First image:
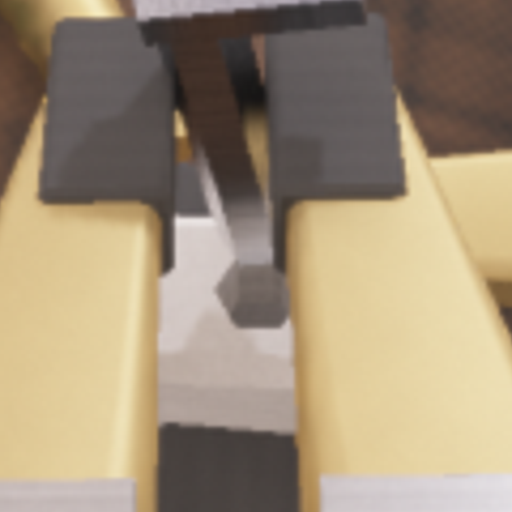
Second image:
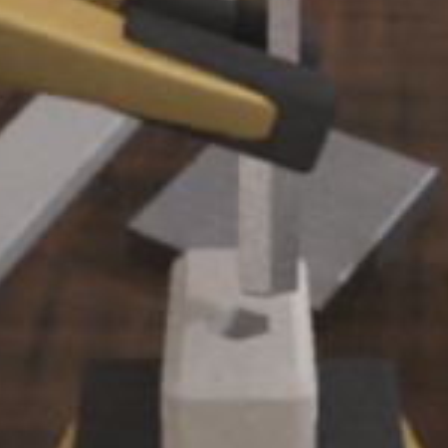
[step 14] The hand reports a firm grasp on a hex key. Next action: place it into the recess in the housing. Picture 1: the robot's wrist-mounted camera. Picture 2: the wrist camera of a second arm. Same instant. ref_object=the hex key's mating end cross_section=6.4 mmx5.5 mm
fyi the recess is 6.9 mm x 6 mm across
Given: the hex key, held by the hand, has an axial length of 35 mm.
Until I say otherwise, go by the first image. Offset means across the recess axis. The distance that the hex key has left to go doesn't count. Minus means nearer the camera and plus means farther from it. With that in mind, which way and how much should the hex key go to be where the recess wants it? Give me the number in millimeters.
-3 mm
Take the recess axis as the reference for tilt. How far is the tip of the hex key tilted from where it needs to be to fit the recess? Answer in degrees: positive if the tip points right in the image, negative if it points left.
+8°
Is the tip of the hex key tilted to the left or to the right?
The tip is tilted to the right.
